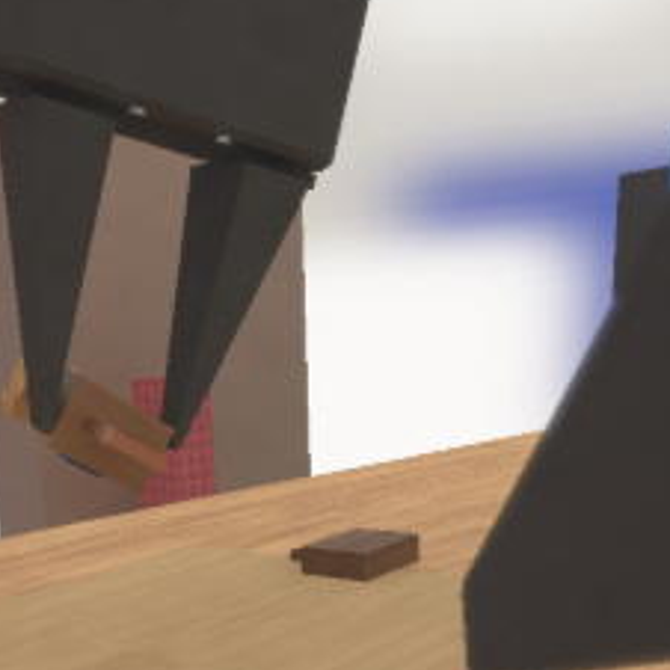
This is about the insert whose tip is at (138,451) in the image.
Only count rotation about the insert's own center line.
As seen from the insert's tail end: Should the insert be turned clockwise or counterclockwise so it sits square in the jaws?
Clockwise

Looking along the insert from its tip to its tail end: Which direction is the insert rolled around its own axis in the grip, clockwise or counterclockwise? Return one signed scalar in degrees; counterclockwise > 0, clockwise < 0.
-19

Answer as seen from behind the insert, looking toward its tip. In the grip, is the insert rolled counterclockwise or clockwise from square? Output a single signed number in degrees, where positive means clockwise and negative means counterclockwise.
-19
